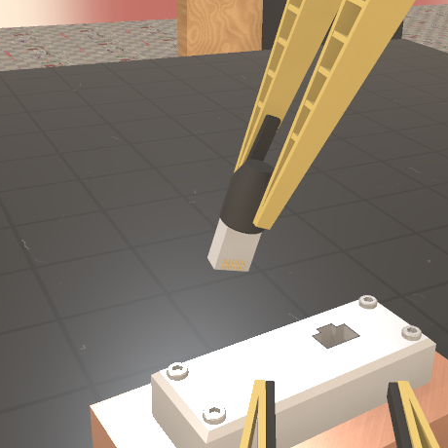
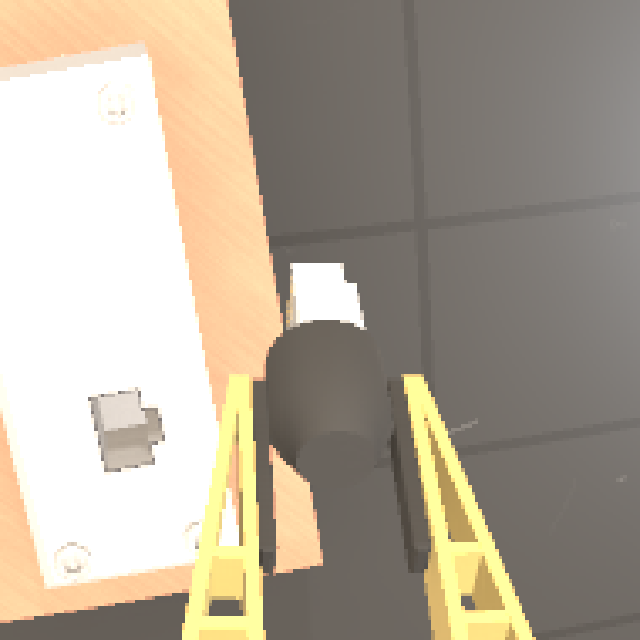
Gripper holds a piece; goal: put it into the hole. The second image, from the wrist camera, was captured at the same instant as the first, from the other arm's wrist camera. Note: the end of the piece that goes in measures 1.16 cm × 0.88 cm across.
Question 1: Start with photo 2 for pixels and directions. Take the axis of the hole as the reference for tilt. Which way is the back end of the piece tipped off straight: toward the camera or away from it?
The back end is tipped away from the camera.
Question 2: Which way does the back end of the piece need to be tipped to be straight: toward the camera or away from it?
The back end needs to be tipped toward the camera.
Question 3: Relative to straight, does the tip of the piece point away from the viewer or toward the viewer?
toward
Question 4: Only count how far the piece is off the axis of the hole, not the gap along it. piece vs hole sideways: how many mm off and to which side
30.7 mm, right
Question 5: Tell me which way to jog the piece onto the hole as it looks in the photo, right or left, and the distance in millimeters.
Left, 30.7 millimeters
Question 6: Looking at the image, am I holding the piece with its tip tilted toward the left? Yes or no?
No
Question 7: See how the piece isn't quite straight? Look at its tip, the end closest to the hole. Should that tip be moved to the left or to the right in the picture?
Left
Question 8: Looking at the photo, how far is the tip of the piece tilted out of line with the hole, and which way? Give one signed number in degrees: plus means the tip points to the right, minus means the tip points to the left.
7.4°
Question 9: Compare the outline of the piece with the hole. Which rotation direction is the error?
Clockwise
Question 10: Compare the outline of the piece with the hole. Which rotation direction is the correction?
Counterclockwise
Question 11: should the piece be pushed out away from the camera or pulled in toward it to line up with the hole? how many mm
pushed out away from the camera, 19.1 mm
